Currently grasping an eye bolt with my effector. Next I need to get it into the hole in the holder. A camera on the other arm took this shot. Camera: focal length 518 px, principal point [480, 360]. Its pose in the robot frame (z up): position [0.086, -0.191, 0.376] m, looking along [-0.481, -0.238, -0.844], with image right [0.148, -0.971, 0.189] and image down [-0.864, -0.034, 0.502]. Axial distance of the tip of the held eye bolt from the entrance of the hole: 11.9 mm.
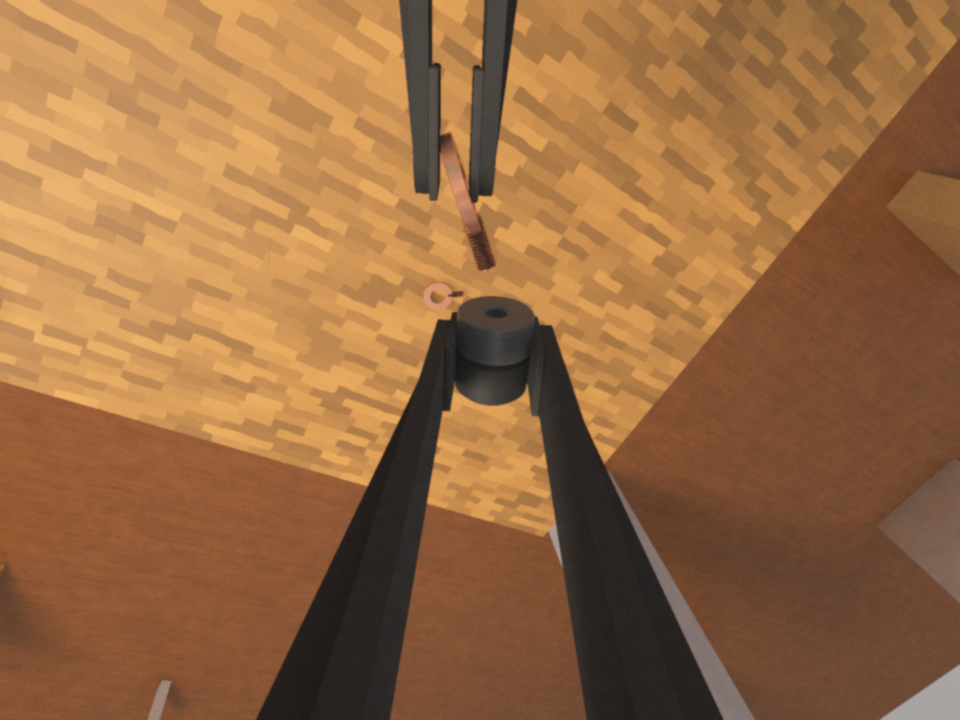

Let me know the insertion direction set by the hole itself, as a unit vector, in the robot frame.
[-0.99, -0.10, -0.03]
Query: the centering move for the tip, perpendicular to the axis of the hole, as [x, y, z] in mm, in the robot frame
[0.3, -3.0, 0.2]
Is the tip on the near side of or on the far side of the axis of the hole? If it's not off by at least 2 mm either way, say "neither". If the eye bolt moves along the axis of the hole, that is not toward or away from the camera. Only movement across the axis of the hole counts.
neither
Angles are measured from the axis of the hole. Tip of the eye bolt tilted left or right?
Right
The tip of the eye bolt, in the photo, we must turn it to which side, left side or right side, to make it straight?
left
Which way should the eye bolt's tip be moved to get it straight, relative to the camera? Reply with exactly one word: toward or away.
away
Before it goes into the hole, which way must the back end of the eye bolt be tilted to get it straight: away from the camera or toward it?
The back end must be tilted 5.5° toward the camera.
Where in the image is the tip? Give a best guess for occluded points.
[487, 268]
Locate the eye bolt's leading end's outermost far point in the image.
[488, 265]
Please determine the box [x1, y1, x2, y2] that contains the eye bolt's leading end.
[478, 264, 496, 272]
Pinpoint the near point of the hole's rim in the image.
[495, 316]
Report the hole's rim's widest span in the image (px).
22
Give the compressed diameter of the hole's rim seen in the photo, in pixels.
10
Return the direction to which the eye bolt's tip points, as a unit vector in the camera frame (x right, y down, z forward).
[0.31, 0.86, 0.41]
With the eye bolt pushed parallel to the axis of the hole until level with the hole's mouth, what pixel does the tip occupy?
[484, 311]
